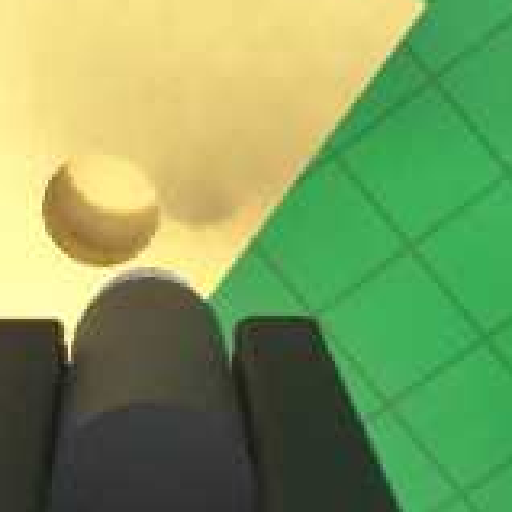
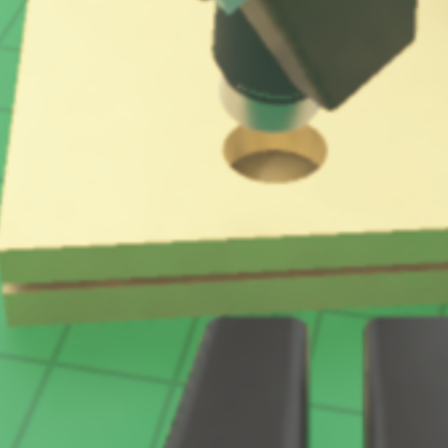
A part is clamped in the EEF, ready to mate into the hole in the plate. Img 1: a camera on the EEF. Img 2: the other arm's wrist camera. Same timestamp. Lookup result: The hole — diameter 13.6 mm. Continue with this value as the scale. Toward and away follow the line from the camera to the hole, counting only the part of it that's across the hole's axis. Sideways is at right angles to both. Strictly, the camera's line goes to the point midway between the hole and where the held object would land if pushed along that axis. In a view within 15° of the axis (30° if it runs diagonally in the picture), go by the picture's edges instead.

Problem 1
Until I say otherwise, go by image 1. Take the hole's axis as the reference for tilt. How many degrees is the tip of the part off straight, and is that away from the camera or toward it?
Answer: 3°, away from the camera

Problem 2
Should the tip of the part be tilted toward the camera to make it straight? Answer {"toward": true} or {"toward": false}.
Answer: {"toward": true}

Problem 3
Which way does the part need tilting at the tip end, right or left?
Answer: Right

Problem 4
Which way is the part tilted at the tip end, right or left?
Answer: Left

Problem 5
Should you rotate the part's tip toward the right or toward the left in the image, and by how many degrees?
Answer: Toward the right, 7°

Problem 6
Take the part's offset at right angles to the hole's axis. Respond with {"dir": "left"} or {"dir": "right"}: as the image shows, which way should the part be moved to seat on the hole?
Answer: {"dir": "left"}

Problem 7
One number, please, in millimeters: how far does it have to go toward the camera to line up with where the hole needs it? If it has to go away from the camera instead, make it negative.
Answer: +4 mm
